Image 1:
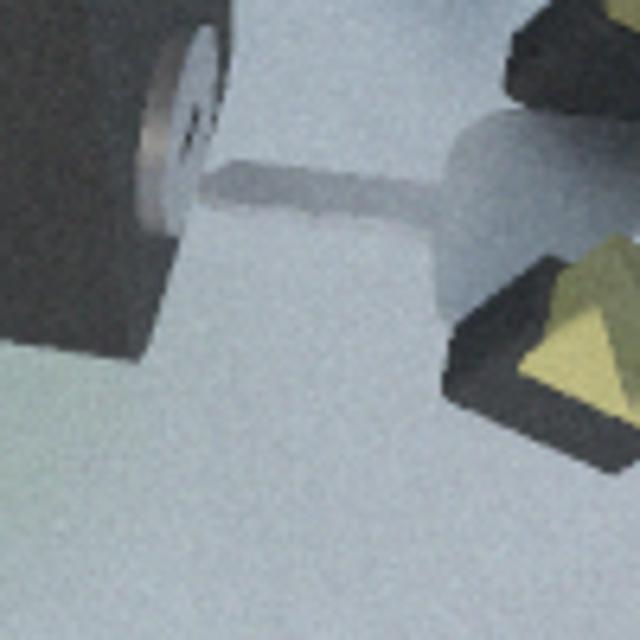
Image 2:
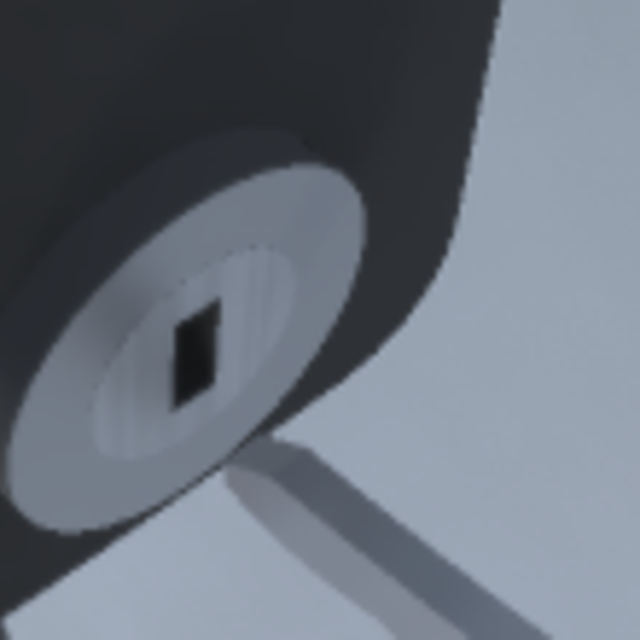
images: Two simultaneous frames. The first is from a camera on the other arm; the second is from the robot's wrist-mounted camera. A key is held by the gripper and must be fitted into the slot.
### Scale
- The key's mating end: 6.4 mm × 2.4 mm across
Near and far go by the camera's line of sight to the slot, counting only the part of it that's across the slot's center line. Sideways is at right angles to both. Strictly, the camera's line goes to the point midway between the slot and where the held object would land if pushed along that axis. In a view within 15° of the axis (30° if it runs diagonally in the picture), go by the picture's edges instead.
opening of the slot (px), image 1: (191, 130)
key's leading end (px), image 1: (200, 189)
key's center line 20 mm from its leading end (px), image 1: (402, 213)
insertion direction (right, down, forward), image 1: [-0.98, -0.15, 0.09]
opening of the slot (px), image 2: (194, 355)
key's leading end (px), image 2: (242, 459)
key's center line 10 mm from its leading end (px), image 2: (407, 596)
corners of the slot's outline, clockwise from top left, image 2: (173, 325), (220, 294), (215, 383), (170, 413)
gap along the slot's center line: 2.4 mm
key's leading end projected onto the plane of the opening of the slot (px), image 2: (205, 425)
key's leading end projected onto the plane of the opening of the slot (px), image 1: (176, 186)
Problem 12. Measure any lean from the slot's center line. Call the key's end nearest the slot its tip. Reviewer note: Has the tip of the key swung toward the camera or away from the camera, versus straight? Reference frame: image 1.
The tip has swung 2° toward the camera.
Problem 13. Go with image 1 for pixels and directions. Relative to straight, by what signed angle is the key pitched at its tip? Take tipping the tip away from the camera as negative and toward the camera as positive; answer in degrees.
+2°
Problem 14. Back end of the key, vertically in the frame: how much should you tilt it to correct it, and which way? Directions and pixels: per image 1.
2°, down
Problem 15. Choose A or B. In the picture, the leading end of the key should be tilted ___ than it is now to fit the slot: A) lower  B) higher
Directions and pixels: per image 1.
B
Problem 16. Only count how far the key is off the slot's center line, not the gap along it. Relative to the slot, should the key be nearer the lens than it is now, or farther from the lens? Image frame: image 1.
Farther
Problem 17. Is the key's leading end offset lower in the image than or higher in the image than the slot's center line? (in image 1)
lower
